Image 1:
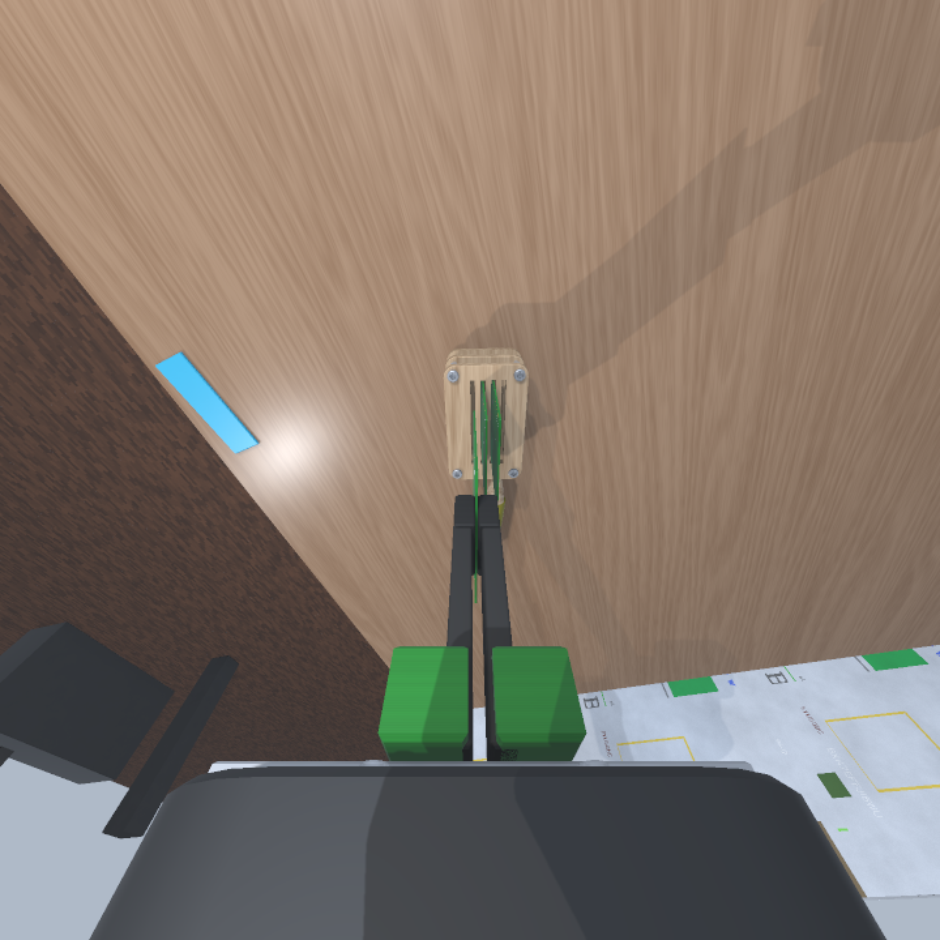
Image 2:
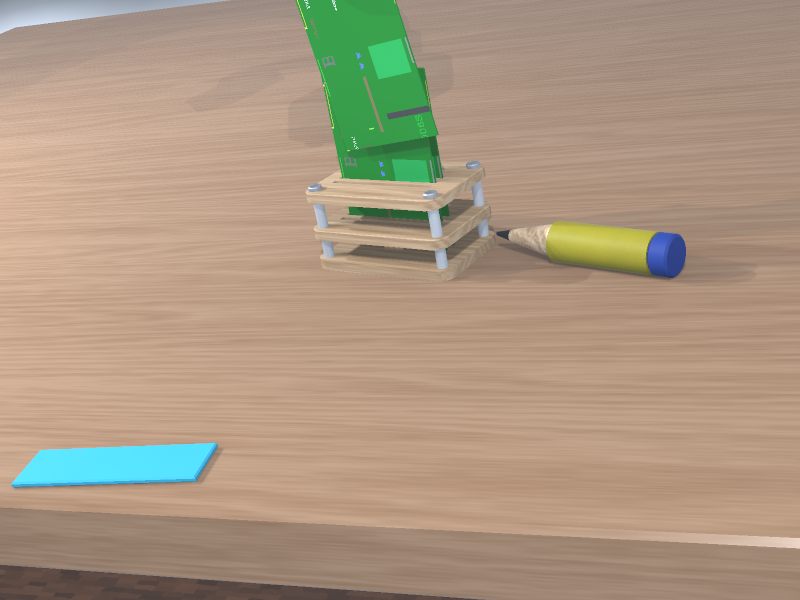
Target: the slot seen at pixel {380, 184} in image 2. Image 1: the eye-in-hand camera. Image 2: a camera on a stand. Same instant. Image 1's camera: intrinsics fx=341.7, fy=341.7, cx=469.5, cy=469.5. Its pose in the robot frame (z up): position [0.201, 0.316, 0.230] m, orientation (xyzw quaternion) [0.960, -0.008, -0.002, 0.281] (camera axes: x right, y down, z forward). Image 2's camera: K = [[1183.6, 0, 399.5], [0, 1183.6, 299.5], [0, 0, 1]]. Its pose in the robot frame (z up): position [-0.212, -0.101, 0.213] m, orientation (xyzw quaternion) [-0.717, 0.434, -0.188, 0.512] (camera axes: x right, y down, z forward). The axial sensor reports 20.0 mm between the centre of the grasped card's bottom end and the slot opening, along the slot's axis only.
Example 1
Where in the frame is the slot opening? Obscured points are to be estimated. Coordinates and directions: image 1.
(473, 425)
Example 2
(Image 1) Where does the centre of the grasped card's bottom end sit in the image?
(474, 456)
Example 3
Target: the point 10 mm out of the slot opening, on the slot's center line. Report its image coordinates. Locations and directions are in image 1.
(473, 432)
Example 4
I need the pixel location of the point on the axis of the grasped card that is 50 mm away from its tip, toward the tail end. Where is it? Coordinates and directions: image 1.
(475, 496)
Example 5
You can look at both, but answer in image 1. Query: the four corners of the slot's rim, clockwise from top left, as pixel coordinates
(470, 380), (474, 380), (475, 463), (471, 464)
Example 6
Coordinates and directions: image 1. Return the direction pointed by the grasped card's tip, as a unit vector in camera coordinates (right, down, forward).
[0.00, -0.39, 0.92]
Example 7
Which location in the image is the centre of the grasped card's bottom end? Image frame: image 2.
(391, 143)
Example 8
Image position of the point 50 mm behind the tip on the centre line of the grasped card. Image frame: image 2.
(356, 37)
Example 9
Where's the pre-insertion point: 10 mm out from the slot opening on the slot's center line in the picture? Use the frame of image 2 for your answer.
(376, 163)
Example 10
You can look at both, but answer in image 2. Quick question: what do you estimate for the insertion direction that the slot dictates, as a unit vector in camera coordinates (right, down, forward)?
[0.18, 0.90, 0.40]
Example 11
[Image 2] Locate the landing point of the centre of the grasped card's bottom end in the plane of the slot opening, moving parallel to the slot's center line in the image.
(399, 184)
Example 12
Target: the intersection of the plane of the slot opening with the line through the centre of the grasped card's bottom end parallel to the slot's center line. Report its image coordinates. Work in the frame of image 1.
(473, 440)
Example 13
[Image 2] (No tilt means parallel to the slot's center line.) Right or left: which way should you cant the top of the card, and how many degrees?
Right, 8 degrees
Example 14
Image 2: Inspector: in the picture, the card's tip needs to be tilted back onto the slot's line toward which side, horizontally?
Left
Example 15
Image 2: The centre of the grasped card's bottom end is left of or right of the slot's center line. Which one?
right
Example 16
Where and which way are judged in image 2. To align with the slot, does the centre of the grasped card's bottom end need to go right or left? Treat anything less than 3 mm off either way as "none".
left
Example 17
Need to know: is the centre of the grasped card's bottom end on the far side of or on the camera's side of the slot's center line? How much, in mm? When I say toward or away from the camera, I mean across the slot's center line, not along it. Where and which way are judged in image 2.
camera's side, 6 mm
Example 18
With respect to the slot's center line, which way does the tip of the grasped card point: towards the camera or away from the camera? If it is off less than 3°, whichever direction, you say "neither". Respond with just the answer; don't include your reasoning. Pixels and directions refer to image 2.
towards
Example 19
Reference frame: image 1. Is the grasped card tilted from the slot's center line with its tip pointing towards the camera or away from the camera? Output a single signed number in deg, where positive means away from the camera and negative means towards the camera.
+10
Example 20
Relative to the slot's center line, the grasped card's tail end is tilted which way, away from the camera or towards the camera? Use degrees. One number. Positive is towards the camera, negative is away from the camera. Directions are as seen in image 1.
+10
